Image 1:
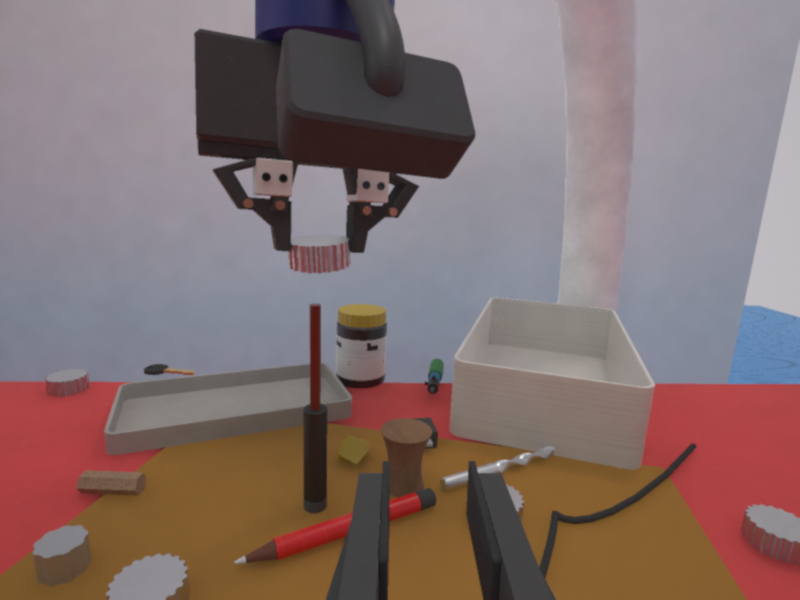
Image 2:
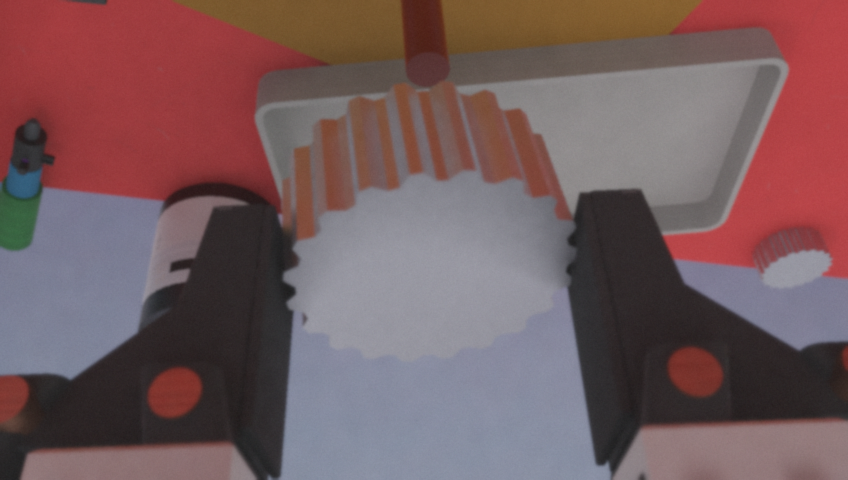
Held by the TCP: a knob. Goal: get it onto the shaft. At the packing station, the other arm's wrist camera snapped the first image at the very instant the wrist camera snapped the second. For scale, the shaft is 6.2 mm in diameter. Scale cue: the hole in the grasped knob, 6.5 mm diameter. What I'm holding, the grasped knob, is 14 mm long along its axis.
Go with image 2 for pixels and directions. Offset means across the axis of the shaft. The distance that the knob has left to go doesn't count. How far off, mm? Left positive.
2.7 mm
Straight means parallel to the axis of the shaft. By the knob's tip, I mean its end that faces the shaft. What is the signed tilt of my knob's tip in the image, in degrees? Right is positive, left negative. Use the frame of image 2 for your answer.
-5°
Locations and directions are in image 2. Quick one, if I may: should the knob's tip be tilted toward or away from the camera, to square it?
Toward
